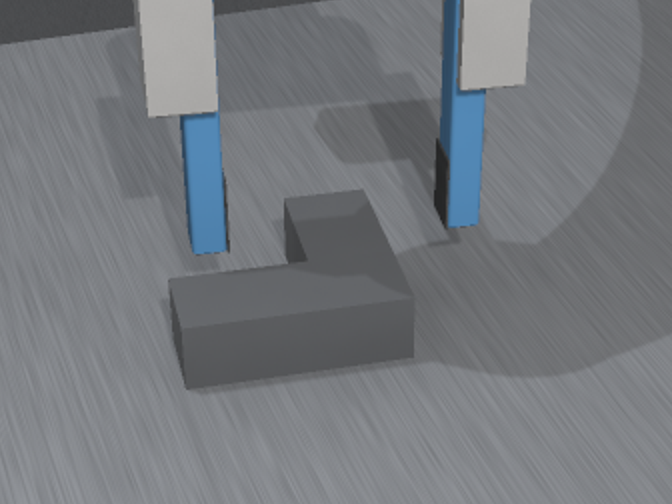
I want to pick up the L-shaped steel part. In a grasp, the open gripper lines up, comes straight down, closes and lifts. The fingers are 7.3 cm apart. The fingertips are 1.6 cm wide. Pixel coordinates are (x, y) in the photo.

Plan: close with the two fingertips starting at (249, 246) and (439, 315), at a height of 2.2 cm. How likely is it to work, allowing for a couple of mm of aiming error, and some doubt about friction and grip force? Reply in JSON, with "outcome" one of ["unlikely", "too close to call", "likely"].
{"outcome": "too close to call"}
